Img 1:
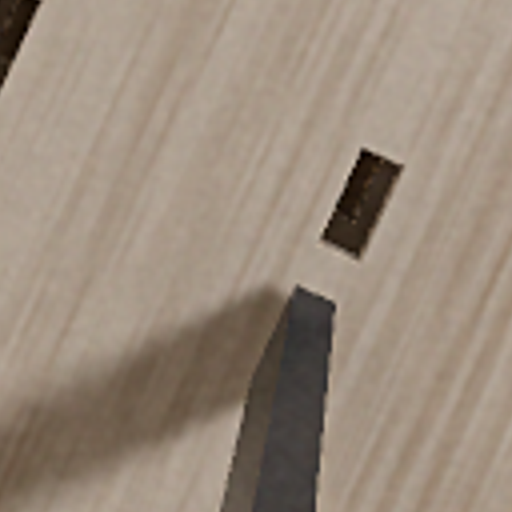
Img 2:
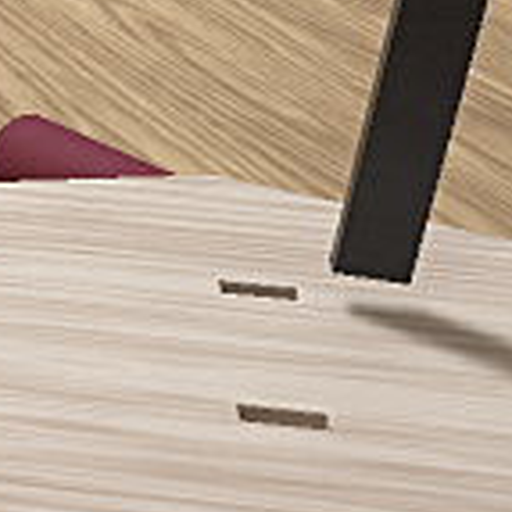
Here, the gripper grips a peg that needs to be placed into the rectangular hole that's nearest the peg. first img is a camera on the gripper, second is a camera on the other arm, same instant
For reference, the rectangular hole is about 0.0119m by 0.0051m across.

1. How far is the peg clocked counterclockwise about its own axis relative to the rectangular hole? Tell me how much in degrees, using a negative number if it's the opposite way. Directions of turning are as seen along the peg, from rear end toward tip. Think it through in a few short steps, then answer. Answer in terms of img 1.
Across its tip, its midline runs from (273, 331) to (313, 350)
Matched to the rectangular hole, that would run from (273, 331) to (313, 350)
So it's rolled about 0°
=> 0
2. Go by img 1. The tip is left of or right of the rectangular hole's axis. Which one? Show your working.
Tip at (293, 340), rectangular hole at (360, 205)
Gap along the axis ≈ 5.1 mm
Pushed straight in, it lands at (293, 326)
Its miss has a component of 67.2 px left
Scale that way ≈ 8.84 px/mm
Offset = 67.2 / 8.84 = 7.6 mm
=> Left
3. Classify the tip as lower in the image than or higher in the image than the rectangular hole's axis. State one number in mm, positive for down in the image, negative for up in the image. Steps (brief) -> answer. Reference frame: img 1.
Tip at (293, 340), rectangular hole at (360, 205)
Gap along the axis ≈ 5.1 mm
Pushed straight in, it lands at (293, 326)
Its miss has a component of 120.7 px down in the image
Scale that way ≈ 8.83 px/mm
Offset = 120.7 / 8.83 = 13.7 mm
=> 13.7
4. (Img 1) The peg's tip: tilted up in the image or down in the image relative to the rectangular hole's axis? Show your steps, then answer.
Tip at (293, 340)
30 mm back along its center line: (272, 460)
If it were straight, that would be at (293, 447)
The difference has a component of 13.4 px down in the image
At about 11.19 px/mm, that's 13.4 / 11.19 = 1.2 mm
Its rear end leans asin(1.2 / 30) = 2° that way, so its tip points up in the image
=> Up
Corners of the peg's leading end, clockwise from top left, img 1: (295, 283), (336, 303), (291, 397), (251, 378)
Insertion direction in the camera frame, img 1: [0.00, 0.00, 1.00]
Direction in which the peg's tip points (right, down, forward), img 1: [0.06, -0.04, 1.00]
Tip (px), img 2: (369, 272)
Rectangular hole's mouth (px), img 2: (259, 290)
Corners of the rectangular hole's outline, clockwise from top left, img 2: (219, 280), (297, 287), (300, 300), (221, 292)
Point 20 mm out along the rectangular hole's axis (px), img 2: (278, 168)
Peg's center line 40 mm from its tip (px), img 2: (435, 21)
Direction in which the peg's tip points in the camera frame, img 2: [-0.10, 0.90, 0.43]
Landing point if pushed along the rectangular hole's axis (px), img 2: (363, 303)
